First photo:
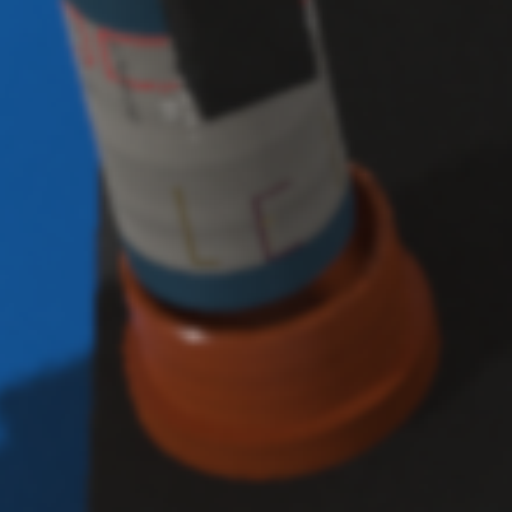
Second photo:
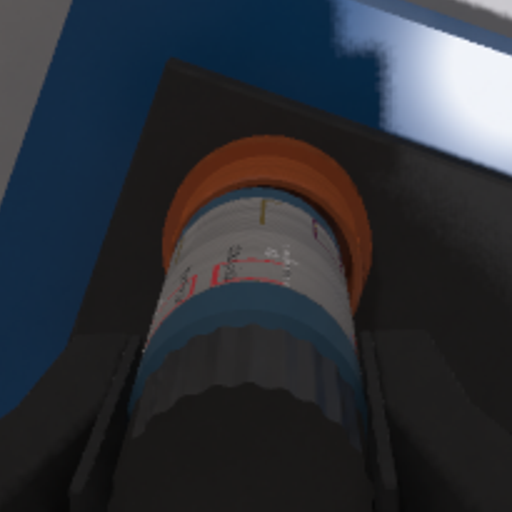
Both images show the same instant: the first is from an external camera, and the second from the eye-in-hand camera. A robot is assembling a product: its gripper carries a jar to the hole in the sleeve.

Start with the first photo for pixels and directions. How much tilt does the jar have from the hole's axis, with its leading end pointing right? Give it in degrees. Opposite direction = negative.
-1
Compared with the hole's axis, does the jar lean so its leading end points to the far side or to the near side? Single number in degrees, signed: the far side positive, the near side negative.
-1
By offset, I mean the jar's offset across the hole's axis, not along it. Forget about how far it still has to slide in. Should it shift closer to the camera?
No
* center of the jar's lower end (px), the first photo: (243, 241)
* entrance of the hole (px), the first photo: (255, 240)
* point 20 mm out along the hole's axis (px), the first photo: (219, 93)
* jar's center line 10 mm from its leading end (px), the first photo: (225, 166)
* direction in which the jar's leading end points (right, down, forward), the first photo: [0.11, 0.79, 0.60]
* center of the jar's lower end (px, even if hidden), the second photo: (257, 267)
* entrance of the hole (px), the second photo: (264, 274)
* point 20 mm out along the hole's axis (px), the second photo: (258, 330)
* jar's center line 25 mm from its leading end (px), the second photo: (252, 343)
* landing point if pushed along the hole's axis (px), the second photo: (257, 264)
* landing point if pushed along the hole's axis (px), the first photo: (245, 250)
